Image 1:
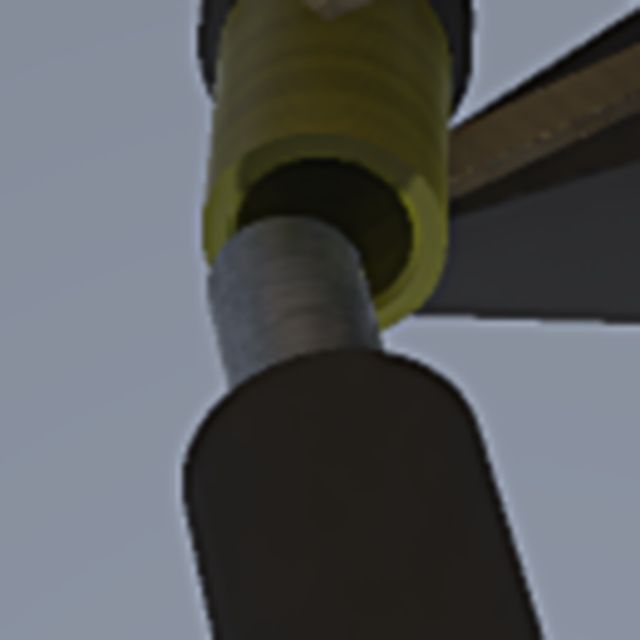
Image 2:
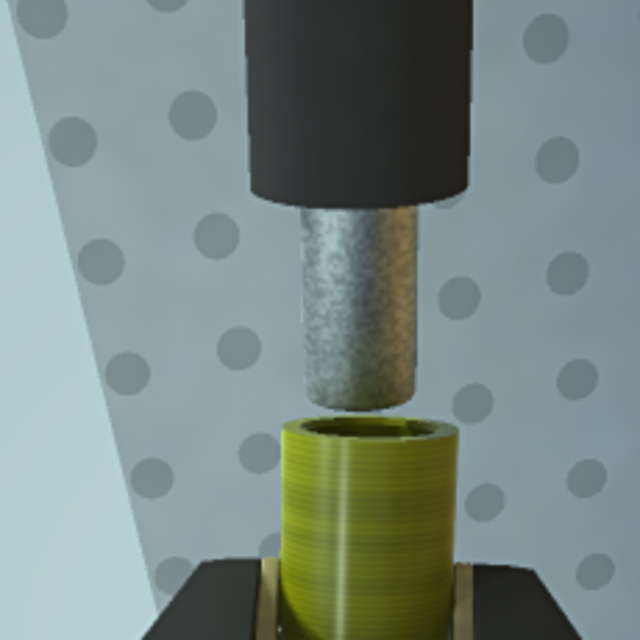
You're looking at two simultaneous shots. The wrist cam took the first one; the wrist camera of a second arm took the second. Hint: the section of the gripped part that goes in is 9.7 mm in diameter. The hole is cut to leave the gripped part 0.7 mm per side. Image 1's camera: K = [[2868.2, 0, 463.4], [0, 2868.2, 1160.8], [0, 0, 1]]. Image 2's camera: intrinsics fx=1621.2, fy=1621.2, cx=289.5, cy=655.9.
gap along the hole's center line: 3 mm
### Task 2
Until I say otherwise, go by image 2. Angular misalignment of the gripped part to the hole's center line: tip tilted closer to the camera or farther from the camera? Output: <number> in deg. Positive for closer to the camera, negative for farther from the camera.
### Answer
-11.9
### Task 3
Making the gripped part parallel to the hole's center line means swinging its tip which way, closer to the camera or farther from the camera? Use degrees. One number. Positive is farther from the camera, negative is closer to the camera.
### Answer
-11.9
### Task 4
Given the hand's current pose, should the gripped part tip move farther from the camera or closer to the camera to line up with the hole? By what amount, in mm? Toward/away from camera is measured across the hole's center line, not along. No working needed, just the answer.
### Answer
closer, 2 mm
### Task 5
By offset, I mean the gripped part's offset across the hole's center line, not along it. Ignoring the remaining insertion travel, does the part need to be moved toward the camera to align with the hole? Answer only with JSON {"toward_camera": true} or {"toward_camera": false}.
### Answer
{"toward_camera": true}
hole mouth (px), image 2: [370, 427]
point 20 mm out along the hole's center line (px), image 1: [311, 454]
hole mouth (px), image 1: [324, 240]
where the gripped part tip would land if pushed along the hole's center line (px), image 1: [285, 254]
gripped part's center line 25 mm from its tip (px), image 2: [358, 91]
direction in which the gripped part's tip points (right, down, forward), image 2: [0.03, 0.88, 0.47]
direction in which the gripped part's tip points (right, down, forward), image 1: [-0.20, -0.80, 0.56]
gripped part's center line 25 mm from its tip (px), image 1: [355, 558]
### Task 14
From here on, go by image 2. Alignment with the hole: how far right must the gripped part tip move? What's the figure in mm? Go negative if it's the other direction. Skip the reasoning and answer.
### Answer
1
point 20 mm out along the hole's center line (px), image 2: [377, 183]
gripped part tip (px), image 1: [283, 279]
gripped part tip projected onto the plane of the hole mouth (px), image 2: [359, 422]
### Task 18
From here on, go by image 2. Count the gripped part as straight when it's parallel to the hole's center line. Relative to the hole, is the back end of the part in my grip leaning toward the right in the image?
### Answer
No
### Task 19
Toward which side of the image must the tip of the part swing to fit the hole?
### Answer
Left
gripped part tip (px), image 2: [360, 393]
